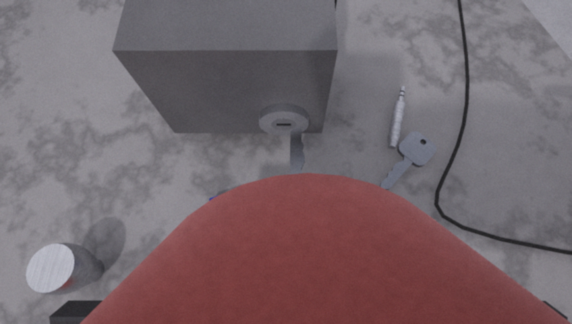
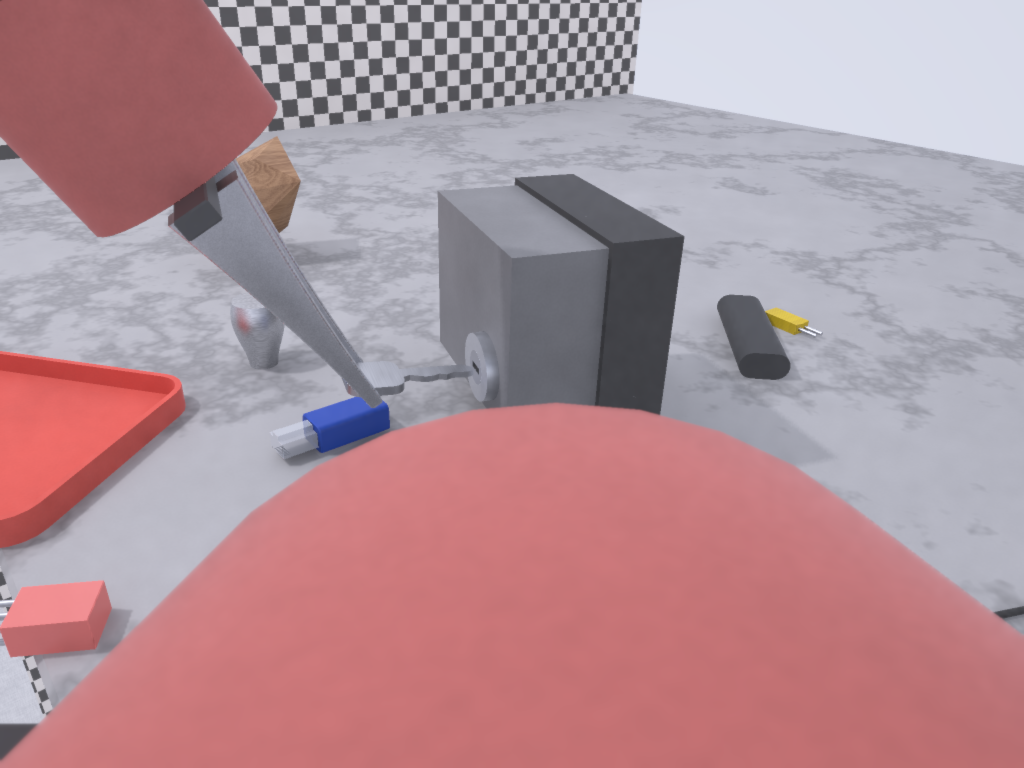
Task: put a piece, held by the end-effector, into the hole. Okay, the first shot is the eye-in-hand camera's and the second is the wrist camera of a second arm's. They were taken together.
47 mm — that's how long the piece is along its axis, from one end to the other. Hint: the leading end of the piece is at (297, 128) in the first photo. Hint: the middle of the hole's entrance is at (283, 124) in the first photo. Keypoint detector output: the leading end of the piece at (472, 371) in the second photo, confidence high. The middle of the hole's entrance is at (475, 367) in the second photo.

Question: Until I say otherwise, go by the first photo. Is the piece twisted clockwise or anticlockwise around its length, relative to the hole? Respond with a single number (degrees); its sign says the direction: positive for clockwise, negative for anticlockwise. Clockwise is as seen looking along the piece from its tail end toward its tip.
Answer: 0
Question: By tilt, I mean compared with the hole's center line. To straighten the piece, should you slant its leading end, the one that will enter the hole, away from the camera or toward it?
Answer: toward
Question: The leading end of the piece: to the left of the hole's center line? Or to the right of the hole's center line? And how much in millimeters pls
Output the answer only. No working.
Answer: right, 7.2 mm
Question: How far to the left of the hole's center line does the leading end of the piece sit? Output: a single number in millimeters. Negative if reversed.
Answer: -7.2
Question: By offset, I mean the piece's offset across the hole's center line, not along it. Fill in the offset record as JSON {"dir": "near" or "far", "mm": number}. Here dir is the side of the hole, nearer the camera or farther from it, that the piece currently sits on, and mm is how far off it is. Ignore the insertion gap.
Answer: {"dir": "near", "mm": 2.6}
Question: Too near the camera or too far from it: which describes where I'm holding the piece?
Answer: Too near the camera.
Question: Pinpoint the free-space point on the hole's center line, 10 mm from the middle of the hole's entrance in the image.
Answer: (283, 141)
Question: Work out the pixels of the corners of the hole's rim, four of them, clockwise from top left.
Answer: (276, 123), (290, 123), (290, 125), (276, 125)
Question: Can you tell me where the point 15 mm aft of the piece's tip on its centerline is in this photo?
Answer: (297, 153)
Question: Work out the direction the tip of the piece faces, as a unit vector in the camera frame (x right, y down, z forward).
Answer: [0.00, -0.90, 0.44]
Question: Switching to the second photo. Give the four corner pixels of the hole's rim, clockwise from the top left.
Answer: (472, 360), (478, 368), (478, 374), (472, 365)
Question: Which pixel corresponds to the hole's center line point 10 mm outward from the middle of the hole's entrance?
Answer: (450, 371)
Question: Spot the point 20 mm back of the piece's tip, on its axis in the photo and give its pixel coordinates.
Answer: (420, 375)
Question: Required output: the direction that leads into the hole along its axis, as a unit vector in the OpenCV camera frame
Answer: [0.93, -0.15, 0.32]
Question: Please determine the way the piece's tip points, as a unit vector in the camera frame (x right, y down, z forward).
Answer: [0.93, -0.08, 0.36]
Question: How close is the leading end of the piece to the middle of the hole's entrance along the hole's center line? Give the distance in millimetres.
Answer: 3.5 mm
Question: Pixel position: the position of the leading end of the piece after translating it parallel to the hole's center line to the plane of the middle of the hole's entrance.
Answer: (481, 369)
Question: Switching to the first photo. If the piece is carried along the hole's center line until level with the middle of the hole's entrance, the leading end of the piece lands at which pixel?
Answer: (297, 122)
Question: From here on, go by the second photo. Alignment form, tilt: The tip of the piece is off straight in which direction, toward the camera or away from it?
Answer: The tip is off straight by 2° away from the camera.
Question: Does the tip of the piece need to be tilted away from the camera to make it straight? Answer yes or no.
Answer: no
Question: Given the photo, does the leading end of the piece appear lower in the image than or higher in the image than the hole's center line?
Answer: lower
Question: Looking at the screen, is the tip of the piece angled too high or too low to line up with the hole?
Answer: Too low
